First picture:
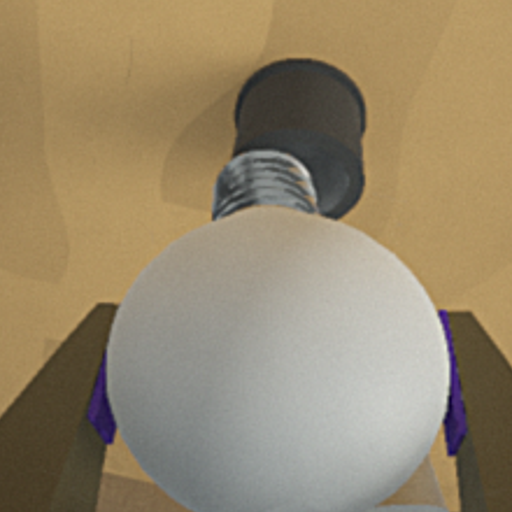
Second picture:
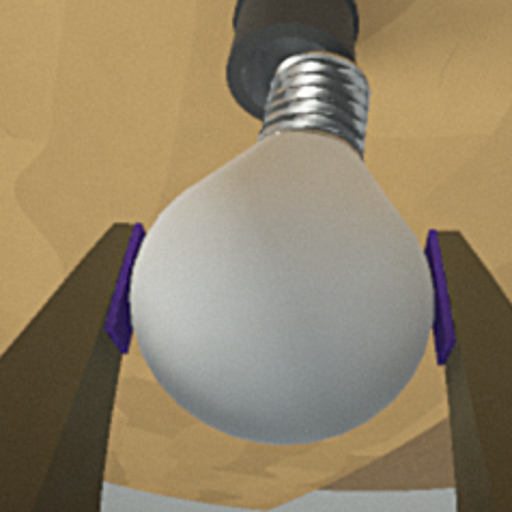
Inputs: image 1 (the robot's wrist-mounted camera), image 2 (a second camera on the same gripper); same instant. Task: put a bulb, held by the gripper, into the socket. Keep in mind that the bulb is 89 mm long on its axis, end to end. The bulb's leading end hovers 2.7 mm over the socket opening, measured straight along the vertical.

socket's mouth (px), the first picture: (296, 182)
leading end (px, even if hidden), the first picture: (263, 190)
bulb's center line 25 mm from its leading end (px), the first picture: (267, 251)
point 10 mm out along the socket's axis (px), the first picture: (294, 210)
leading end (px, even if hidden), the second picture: (322, 84)
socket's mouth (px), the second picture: (291, 79)
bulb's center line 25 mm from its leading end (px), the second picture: (308, 162)
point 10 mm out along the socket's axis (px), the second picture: (289, 103)
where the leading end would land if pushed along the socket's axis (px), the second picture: (322, 78)
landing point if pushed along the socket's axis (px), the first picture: (264, 183)
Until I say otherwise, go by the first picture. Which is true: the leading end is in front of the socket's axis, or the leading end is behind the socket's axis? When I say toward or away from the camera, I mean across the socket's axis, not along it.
behind
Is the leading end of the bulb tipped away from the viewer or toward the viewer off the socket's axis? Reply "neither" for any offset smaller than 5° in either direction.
away
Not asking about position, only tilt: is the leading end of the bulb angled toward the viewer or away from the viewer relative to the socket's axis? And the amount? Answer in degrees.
away, 11°
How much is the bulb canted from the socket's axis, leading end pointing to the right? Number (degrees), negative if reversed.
-6
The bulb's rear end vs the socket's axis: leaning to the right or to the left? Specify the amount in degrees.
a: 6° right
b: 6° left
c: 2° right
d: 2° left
a
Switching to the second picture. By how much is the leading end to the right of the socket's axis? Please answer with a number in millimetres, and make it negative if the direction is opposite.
8
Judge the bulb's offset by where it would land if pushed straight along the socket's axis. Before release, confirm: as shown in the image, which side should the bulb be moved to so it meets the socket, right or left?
Left
